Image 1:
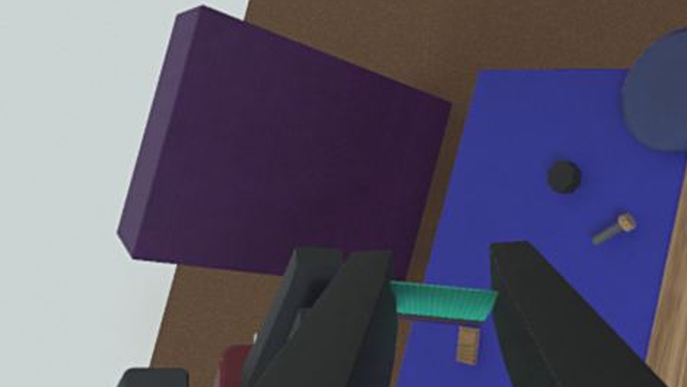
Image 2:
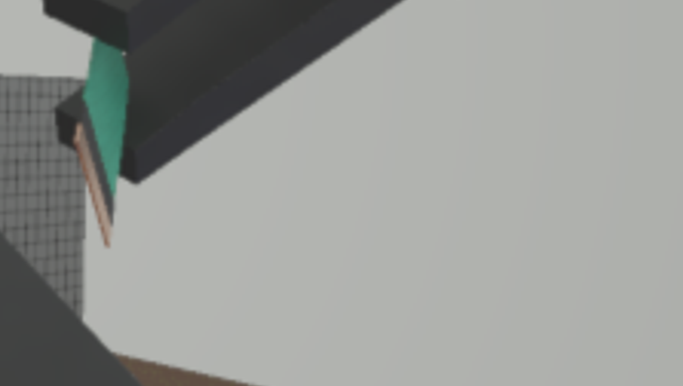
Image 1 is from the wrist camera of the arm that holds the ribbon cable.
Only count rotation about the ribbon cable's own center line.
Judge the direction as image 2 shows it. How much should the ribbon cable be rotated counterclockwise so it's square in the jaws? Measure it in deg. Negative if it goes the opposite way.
-9
